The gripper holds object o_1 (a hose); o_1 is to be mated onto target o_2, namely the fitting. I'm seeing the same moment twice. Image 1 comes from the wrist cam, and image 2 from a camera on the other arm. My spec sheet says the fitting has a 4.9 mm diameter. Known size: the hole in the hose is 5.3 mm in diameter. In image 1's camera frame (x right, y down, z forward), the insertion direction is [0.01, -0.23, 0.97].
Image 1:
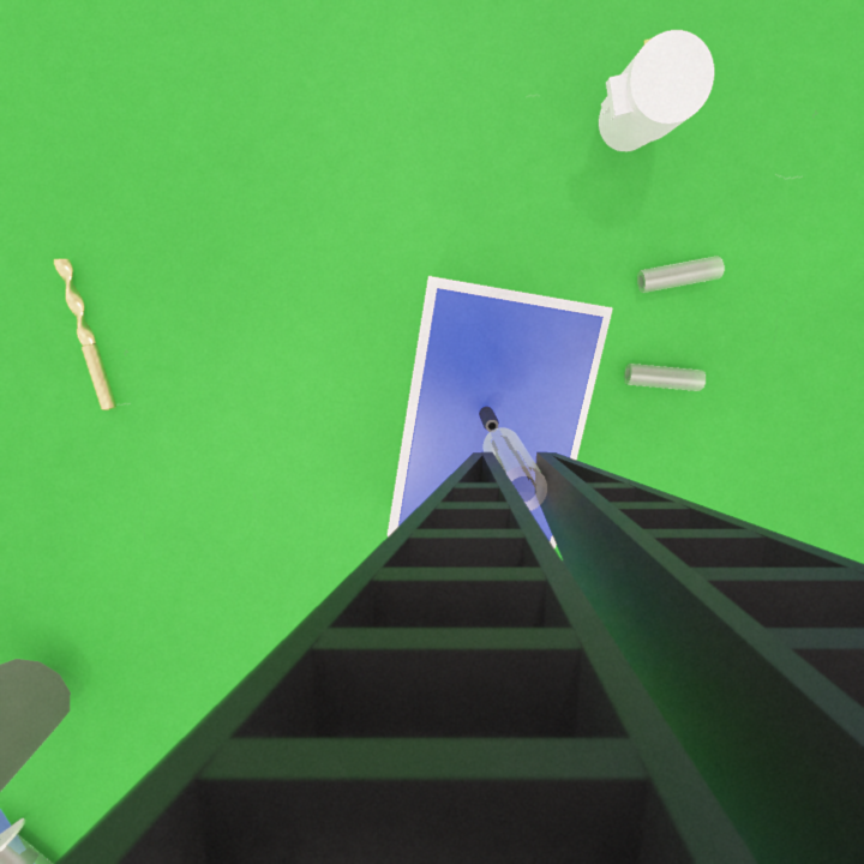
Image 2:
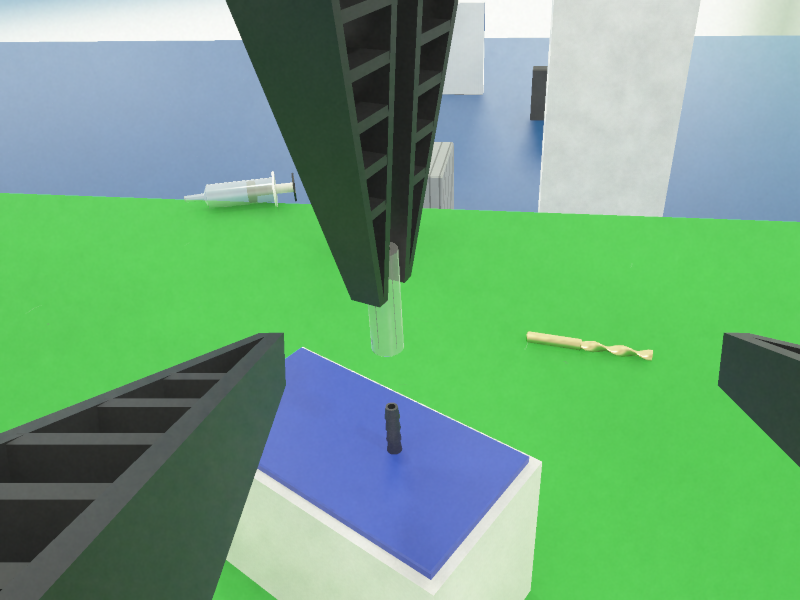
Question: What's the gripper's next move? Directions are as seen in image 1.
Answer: It's lined up and straight, so slide it straight on.
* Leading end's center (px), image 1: (501, 445)
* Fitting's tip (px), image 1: (492, 426)
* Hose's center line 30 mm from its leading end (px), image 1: (521, 485)
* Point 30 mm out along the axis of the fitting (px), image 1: (505, 454)
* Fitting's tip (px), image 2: (391, 406)
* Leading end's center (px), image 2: (387, 347)
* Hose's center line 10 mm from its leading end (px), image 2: (385, 318)
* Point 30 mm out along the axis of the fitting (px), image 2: (385, 325)
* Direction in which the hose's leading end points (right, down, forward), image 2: [0.05, 0.83, 0.56]
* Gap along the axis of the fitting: 22.4 mm
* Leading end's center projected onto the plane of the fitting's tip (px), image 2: (392, 406)
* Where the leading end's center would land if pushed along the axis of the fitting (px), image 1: (492, 425)
